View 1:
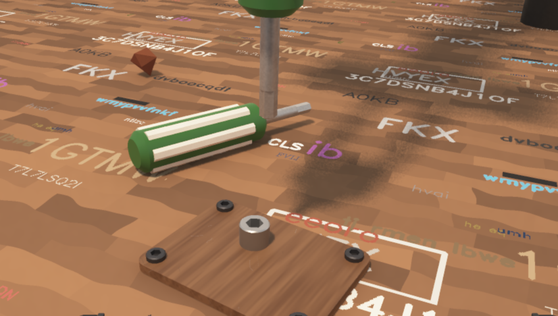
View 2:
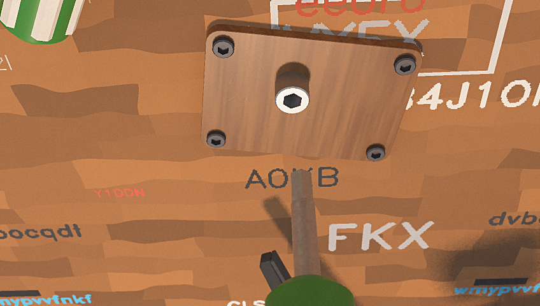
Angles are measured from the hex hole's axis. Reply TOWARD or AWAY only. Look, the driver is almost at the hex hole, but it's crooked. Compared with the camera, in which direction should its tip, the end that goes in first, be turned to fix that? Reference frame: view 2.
AWAY
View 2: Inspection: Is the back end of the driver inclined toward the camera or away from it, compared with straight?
The back end is inclined 2° away from the camera.
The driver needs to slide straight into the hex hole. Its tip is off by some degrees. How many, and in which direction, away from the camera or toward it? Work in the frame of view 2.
2 degrees, toward the camera.
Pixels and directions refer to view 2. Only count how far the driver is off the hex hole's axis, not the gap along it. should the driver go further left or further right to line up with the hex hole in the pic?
further left
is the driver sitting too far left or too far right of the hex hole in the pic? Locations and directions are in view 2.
too far right
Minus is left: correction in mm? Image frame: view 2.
-1.4 mm
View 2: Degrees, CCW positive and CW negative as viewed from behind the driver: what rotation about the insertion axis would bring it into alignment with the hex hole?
-7°
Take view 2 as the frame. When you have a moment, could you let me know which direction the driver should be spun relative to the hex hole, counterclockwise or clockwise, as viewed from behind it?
Clockwise
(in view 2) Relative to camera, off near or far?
Near
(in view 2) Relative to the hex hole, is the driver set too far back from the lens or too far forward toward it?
Too far forward toward the lens, 7.1 mm.
